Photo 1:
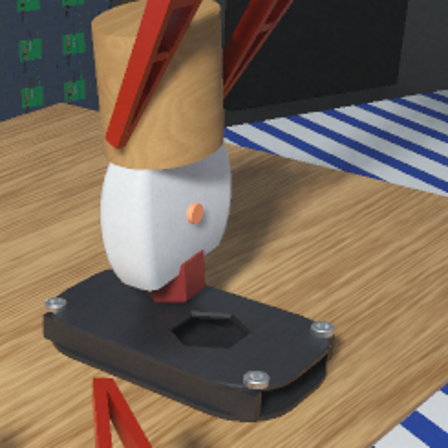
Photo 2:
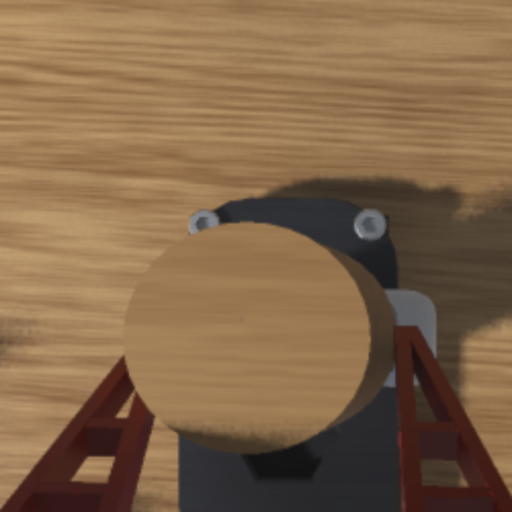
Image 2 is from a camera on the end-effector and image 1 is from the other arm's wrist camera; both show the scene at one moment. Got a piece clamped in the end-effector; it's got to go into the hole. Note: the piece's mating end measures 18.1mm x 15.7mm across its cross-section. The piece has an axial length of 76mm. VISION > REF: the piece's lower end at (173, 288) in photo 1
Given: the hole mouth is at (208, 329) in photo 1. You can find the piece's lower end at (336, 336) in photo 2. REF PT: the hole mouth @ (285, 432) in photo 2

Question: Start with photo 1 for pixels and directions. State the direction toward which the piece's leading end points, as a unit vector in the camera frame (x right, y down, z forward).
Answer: [0.13, 0.83, 0.55]

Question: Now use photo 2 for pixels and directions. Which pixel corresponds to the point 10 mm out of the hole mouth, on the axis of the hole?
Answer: (280, 438)

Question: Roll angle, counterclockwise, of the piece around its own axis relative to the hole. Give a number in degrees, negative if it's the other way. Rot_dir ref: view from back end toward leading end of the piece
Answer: -1

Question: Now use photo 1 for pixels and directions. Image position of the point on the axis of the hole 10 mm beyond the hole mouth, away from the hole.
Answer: (210, 295)

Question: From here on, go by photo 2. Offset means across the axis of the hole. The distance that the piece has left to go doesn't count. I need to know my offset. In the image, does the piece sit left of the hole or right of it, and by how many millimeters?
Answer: Right of it, 10.2 mm

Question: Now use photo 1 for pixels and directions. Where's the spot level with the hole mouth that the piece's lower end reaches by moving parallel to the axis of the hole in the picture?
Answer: (173, 296)

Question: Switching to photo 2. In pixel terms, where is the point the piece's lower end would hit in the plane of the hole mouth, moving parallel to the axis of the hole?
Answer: (336, 336)

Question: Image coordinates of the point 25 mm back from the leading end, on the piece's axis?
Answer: (313, 336)

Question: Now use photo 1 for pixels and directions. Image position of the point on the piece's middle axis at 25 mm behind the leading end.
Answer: (168, 207)

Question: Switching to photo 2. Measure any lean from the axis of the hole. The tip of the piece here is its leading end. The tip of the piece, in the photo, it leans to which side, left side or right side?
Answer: right

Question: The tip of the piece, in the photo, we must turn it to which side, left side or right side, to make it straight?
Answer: left

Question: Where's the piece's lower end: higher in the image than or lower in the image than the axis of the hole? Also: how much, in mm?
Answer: 19.0 mm higher

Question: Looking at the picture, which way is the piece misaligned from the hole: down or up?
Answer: Up

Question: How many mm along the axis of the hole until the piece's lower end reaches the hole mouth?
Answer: 2.5 mm

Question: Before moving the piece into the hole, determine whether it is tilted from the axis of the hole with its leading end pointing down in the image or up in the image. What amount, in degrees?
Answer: 1° down

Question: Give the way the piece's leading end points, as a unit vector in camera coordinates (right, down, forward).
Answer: [0.14, 0.03, 0.99]
